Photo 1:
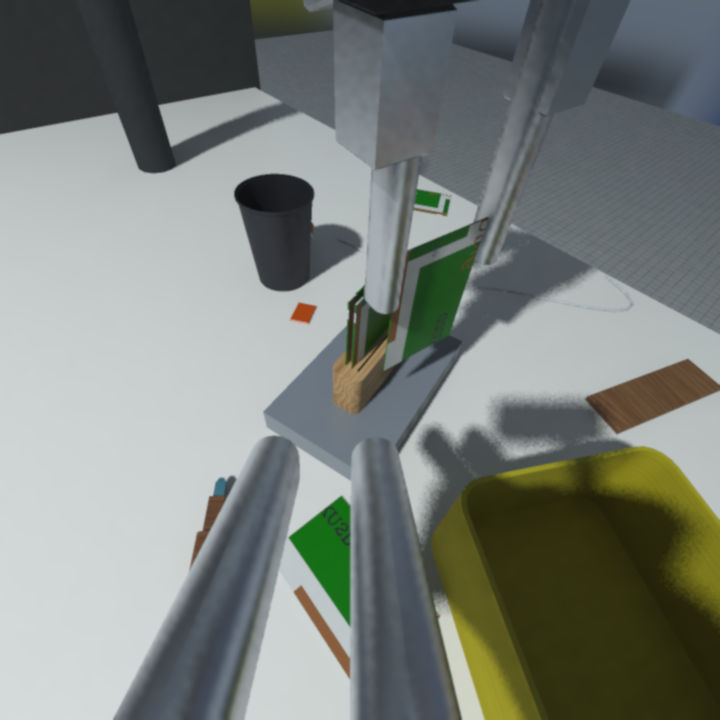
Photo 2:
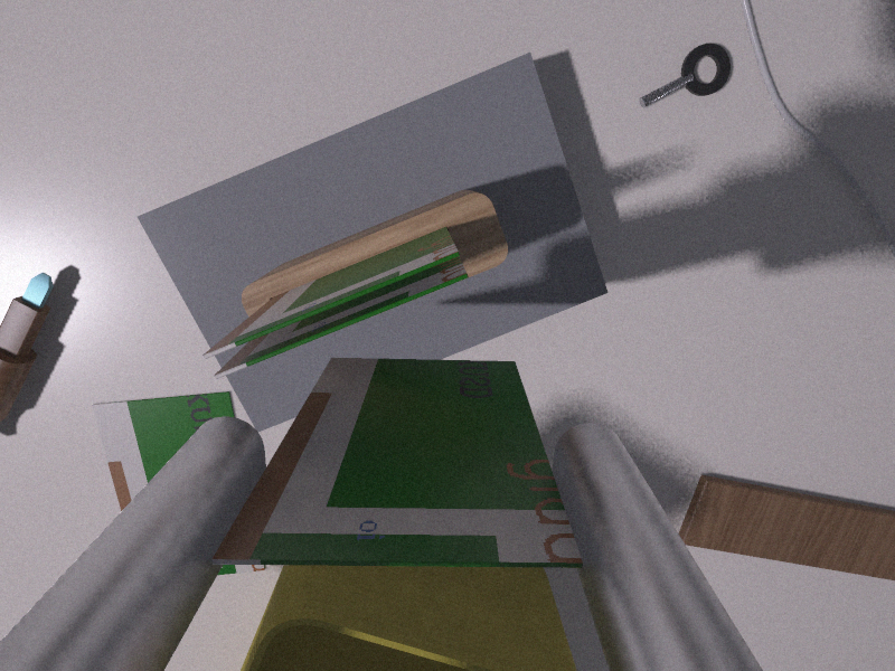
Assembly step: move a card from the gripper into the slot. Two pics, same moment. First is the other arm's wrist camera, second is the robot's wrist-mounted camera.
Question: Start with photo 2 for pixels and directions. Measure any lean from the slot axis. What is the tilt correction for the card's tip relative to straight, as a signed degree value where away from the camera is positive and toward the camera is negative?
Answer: +2°
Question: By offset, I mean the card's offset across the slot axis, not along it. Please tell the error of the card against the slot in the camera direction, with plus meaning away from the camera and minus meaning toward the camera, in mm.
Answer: +16.9 mm
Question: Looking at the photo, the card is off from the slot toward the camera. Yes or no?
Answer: No
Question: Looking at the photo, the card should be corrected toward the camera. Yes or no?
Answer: Yes
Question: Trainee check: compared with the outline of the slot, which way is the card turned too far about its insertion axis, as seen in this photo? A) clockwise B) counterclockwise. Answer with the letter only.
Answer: A
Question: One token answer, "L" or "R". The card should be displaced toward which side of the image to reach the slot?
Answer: L
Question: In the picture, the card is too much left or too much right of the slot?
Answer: Too much right
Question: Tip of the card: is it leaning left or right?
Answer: Right.
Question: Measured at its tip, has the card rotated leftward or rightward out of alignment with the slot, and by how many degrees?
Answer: Rightward, 2°
